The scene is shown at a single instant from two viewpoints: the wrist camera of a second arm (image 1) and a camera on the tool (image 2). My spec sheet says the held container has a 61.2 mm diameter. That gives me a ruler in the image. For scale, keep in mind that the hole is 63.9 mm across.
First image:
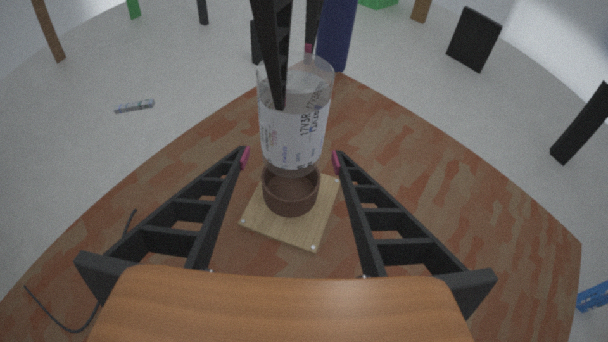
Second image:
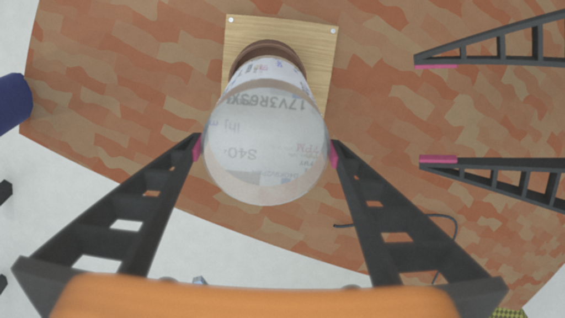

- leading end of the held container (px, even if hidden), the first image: (291, 155)
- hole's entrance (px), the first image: (290, 175)
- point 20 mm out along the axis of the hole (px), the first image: (291, 165)
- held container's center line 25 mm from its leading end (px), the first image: (291, 139)
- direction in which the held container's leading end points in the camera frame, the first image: [-0.07, 0.59, 0.81]
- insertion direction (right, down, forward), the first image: [-0.07, 0.58, 0.81]
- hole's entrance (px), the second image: (267, 82)
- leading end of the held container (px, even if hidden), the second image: (268, 93)
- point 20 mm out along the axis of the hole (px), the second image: (267, 87)
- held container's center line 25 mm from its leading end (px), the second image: (267, 102)
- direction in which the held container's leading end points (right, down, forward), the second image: [-0.02, -0.46, 0.89]
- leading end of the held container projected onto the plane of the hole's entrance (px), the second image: (268, 82)
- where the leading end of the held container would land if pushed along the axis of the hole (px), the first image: (290, 176)
